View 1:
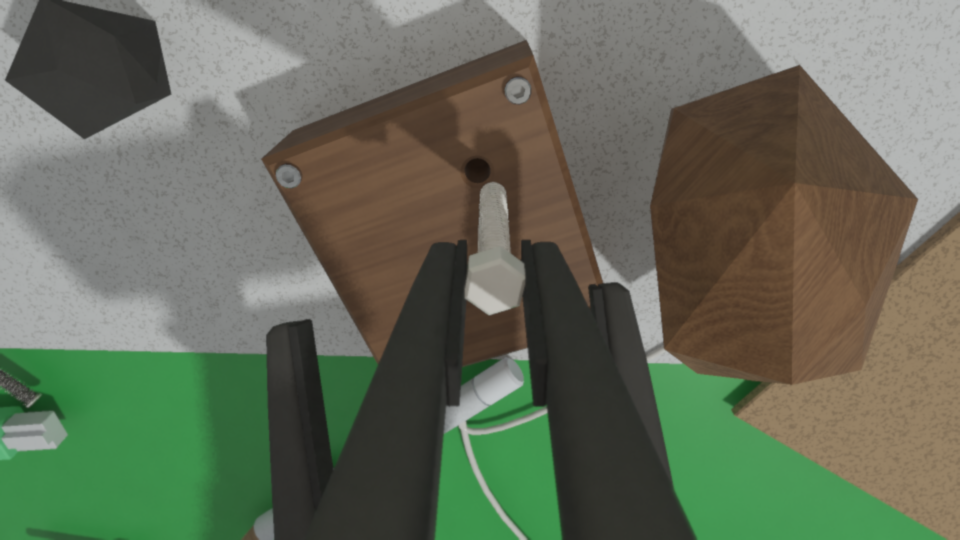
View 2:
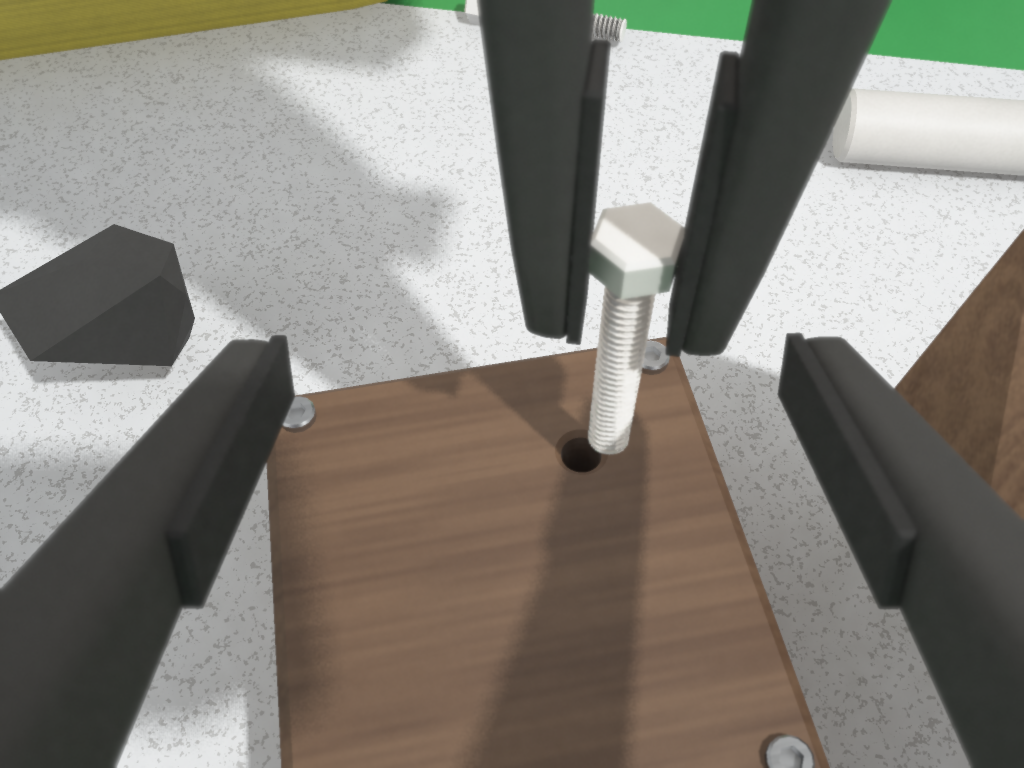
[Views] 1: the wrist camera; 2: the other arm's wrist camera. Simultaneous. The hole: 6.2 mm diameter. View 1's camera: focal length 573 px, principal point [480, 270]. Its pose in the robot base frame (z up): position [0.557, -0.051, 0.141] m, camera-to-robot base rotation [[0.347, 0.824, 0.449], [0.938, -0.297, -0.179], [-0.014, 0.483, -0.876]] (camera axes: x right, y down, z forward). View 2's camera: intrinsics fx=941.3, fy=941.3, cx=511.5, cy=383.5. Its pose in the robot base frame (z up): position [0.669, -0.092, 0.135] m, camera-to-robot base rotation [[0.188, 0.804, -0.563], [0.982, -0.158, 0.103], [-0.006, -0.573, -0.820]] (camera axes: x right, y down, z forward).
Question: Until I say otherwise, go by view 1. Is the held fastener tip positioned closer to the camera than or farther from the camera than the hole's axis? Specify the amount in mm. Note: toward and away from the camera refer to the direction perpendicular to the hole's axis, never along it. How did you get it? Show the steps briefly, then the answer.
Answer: View 1: tip at [493, 194], hole at [477, 172]
View 2: tip at [608, 438], hole at [581, 451]
Let g be the gap along the axis, d the offset away from view 1's camera, and s the offset to the right in view 1
s ≈ 3.7 mm
In view 1 it looks 4.7 mm out along the axis: 0.33 g + 0.94 d - 0.04 s = 4.7
In view 2 it looks 2.4 mm out along the axis: 0.52 g - 0.86 d - 0.04 s = 2.4
Solving: g = 8.5 mm, d = 2.2 mm
Final answer: 2.2 mm farther

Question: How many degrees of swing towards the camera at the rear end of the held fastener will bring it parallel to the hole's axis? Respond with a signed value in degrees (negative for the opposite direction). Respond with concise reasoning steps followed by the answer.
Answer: Tip at [493, 194]
30 mm back along its center line: [494, 255]
If it were straight, that would be at [494, 255]
The difference has a component of 0.0 px closer to the camera
At about 4.96 px/mm, that's 0.0 / 4.96 = 0.0 mm
Its rear end leans asin(0.0 / 30) = 0° that way
Final answer: 0
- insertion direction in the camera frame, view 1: [0.01, -0.48, 0.88]
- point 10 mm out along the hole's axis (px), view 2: [585, 415]
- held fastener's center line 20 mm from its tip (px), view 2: [620, 354]
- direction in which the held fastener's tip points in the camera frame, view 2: [0.01, 0.57, 0.82]
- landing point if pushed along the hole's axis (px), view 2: [603, 467]
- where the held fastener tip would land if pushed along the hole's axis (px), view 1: [492, 181]
